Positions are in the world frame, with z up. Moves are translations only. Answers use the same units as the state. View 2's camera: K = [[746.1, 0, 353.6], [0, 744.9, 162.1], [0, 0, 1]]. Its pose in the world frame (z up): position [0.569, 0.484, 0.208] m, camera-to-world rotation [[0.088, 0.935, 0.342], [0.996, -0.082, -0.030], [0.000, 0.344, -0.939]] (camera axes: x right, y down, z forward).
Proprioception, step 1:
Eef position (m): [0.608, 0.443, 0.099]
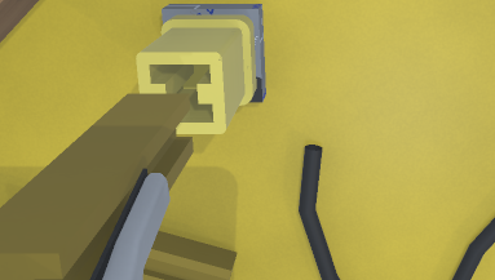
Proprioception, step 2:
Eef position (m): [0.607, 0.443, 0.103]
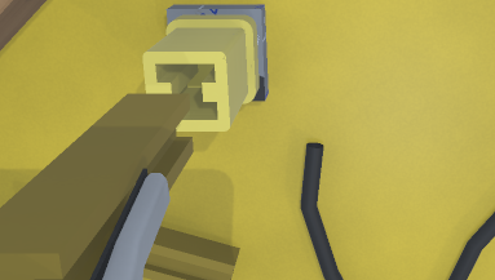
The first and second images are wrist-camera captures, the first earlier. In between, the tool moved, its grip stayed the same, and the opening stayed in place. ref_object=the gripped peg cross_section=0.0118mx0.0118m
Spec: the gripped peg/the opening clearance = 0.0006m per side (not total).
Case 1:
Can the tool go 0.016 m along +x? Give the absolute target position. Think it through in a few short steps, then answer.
Now at [0.607, 0.443, 0.103]
Move by [0.016, 0.000, 0.000]
x: 0.607 + 0.016 = 0.623
y: 0.443 + 0.000 = 0.443
z: 0.103 + 0.000 = 0.103
Answer: [0.623, 0.443, 0.103]

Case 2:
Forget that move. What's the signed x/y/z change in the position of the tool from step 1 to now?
[-0.001, 0.000, 0.004]
